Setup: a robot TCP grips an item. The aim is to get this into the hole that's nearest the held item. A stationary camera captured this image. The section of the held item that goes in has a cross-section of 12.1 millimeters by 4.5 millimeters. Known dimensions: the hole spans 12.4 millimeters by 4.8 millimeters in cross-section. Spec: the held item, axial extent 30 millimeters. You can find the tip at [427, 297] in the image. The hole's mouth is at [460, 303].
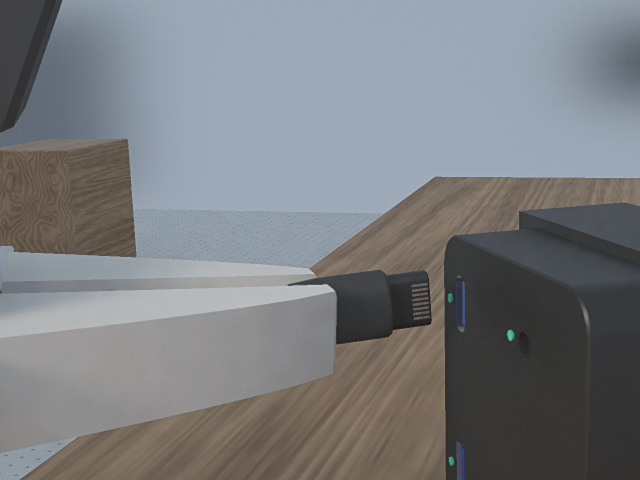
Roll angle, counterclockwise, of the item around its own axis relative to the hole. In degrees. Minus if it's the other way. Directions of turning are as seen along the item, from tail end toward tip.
0

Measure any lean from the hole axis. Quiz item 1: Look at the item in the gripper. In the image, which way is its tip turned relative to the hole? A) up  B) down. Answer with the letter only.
A

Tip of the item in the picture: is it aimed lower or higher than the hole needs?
higher

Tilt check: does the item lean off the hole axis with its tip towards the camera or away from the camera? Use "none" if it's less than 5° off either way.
towards

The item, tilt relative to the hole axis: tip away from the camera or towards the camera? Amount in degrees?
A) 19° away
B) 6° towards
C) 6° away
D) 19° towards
B

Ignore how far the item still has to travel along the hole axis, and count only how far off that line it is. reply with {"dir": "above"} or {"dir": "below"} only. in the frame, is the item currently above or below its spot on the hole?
{"dir": "above"}

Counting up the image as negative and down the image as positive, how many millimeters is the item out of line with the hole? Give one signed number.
-2 mm

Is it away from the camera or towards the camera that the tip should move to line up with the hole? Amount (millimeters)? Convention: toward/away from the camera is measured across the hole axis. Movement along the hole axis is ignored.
0 mm
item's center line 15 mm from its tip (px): [360, 306]
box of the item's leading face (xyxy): [423, 269, 431, 324]
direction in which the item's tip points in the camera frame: [0.98, -0.12, 0.14]
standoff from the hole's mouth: 8 mm
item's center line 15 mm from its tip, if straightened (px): [361, 304]
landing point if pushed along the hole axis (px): [460, 294]
